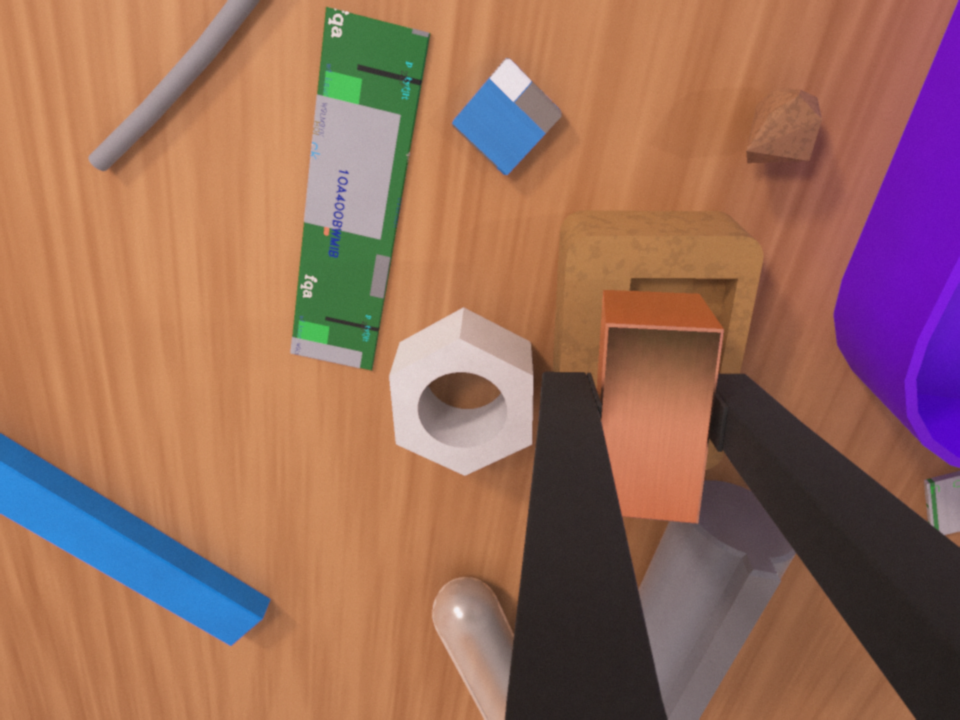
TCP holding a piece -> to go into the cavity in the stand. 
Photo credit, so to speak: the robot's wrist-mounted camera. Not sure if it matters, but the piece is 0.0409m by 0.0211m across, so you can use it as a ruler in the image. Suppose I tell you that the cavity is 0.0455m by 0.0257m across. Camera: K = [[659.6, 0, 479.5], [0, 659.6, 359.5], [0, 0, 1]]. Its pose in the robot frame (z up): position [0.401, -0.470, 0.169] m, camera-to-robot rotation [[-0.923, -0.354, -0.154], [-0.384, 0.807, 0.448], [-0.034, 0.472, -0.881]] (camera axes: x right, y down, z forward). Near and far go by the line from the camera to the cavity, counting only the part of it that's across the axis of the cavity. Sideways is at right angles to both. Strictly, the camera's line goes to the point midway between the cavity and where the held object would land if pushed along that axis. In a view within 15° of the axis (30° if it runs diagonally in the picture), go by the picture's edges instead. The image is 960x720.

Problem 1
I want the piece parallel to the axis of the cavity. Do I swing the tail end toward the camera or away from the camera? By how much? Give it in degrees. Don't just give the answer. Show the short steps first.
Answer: Leading end at [642, 376]
20 mm back along its center line: [649, 408]
If it were straight, that would be at [660, 423]
The difference has a component of 16.1 px toward the camera
At about 3.99 px/mm, that's 16.1 / 3.99 = 4.0 mm
Its tail end leans asin(4.0 / 20) = 12° that way, so its leading end points away from the camera
So: Away, 12°

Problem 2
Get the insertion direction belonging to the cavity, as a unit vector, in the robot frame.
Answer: [0.00, 0.00, -1.00]

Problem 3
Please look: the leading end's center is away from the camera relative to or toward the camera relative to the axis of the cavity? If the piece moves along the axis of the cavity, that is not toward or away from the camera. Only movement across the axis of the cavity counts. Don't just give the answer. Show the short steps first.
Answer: Leading end at [642, 376], cavity at [672, 360]
Gap along the axis ≈ 14.8 mm
Pushed straight in, it lands at [632, 347]
Its miss has a component of 27.2 px toward the camera
Scale that way ≈ 3.38 px/mm
Offset = 27.2 / 3.38 = 8.0 mm
So: Toward

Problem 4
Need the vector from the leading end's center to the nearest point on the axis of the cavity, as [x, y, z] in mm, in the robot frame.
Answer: [-11.3, -0.7, 0.0]

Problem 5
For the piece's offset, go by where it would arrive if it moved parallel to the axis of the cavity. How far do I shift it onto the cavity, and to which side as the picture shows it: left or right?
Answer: 7.9 mm to the right

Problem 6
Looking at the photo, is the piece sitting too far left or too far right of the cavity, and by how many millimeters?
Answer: Too far left, 7.9 mm

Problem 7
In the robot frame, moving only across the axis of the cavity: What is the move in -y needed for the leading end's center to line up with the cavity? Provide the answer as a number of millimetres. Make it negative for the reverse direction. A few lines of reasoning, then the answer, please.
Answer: Move right ≈ 7.9 mm, along [-0.66, -0.76, 0.00]
Move away from the camera ≈ 8.1 mm, along [-0.76, 0.66, 0.00]
y: 7.9 × -0.76 + 8.1 × 0.66 = -0.7 mm
So: 0.7

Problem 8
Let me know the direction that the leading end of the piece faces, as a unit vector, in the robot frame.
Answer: [-0.18, 0.10, -0.98]

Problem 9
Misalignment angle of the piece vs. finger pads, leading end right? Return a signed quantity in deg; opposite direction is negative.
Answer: 7

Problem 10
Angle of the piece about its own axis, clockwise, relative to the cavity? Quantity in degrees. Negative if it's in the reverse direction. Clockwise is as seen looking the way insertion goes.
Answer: 0

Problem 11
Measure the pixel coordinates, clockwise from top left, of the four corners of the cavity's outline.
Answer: [630, 277], [738, 278], [708, 434], [614, 433]

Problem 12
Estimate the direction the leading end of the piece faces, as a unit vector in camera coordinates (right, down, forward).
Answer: [0.16, -0.32, 0.94]
